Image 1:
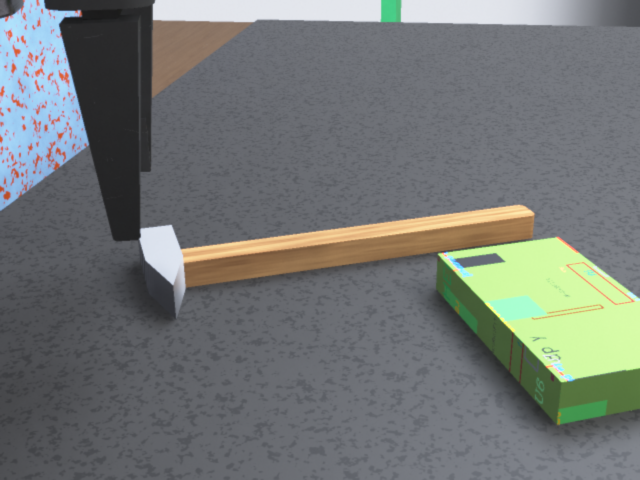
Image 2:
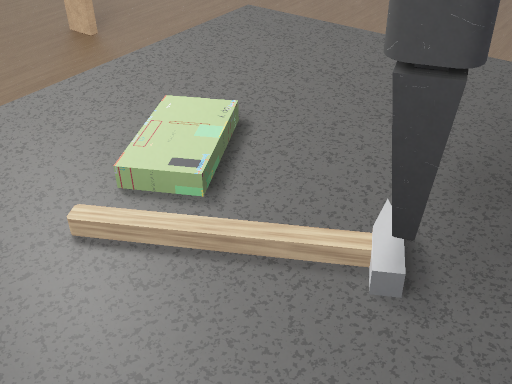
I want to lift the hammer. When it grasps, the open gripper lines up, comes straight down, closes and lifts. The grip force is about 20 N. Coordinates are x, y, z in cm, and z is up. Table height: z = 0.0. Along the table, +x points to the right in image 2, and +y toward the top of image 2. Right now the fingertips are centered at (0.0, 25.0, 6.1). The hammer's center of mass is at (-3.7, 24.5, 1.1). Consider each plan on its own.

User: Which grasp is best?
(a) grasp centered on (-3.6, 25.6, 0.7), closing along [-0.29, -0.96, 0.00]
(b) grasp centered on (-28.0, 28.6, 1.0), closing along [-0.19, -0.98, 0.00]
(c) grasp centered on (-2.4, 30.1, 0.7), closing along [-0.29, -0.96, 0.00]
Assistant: (a)
